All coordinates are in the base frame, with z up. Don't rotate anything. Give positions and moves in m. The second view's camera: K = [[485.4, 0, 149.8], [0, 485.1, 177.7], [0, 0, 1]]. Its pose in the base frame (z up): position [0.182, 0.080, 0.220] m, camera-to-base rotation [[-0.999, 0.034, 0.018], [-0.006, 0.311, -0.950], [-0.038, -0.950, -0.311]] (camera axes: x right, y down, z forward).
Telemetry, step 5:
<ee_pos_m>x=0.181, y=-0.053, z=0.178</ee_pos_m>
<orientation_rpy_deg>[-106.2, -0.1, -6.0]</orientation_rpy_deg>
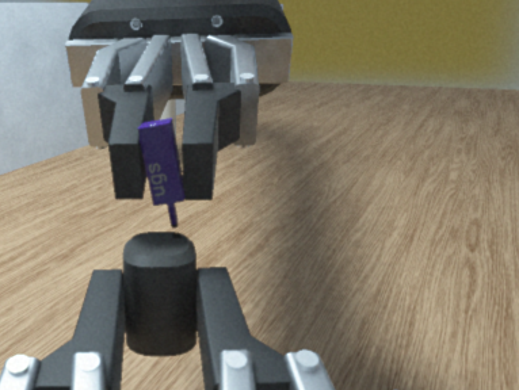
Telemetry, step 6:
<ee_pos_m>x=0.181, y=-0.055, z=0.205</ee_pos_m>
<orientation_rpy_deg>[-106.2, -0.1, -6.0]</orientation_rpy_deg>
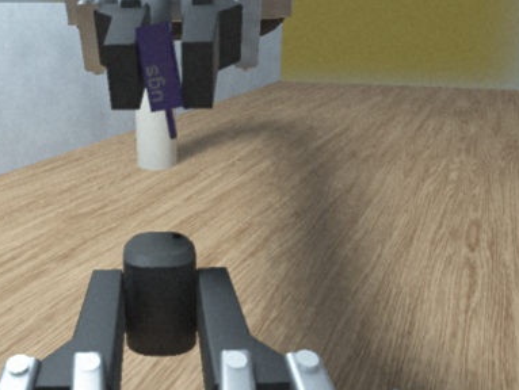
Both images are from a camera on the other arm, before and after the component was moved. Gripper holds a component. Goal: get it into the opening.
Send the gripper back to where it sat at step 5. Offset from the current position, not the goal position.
x=0.000, y=0.002, z=-0.027
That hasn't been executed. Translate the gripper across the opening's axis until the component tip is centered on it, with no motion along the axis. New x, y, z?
x=0.181, y=-0.054, z=0.205
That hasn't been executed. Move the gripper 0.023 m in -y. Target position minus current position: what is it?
x=0.000, y=-0.023, z=0.000
